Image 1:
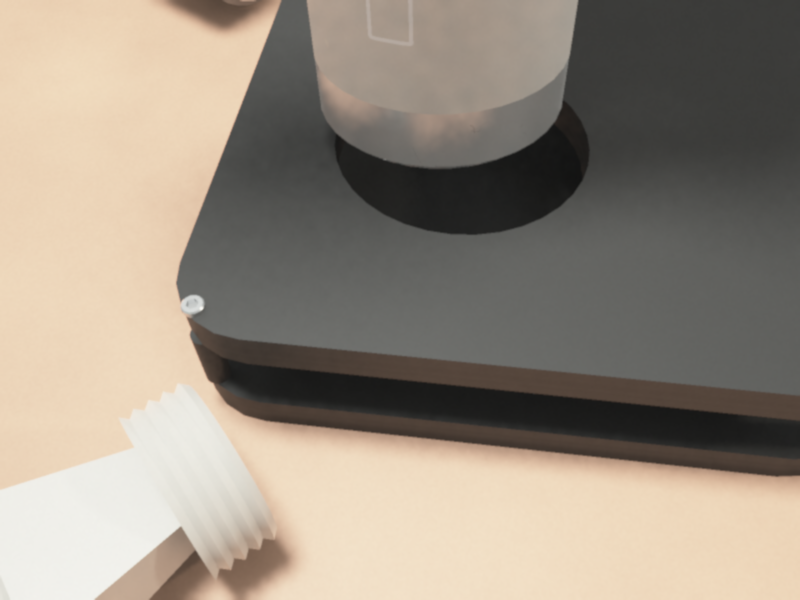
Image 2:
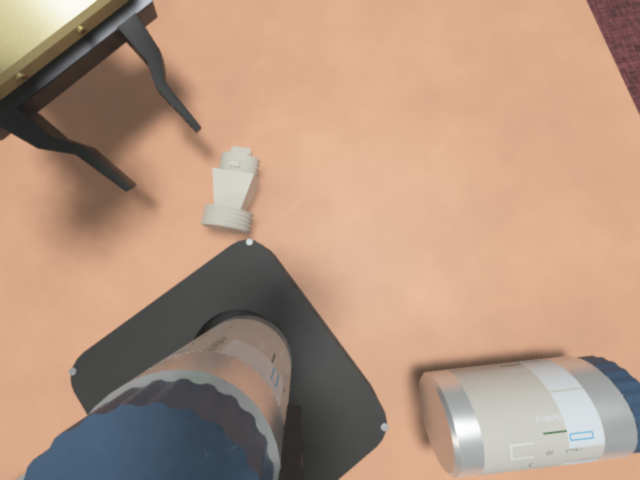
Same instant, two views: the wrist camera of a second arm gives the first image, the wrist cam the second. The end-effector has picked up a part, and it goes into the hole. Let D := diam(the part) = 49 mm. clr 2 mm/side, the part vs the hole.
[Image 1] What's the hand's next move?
Tilt the part's rear end 4° toward the camera, pivoting on its leading end. Shift the part 4.9 mm right and 4.5 mm toward the camera. Then guide it straight in.
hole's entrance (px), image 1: (461, 140)
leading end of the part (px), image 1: (440, 98)
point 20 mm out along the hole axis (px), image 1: (467, 57)
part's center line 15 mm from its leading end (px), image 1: (441, 30)
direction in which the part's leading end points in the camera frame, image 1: [0.03, 0.66, 0.75]
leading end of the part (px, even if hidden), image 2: (245, 362)
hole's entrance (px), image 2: (236, 358)
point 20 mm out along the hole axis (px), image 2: (224, 368)
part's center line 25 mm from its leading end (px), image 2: (234, 379)
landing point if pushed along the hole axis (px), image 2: (248, 358)
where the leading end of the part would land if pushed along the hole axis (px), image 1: (439, 124)
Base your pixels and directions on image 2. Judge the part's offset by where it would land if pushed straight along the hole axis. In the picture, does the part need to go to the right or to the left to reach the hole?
It needs to go to the left.
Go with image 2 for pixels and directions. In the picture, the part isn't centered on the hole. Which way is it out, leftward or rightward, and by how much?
Rightward, 6.6 mm
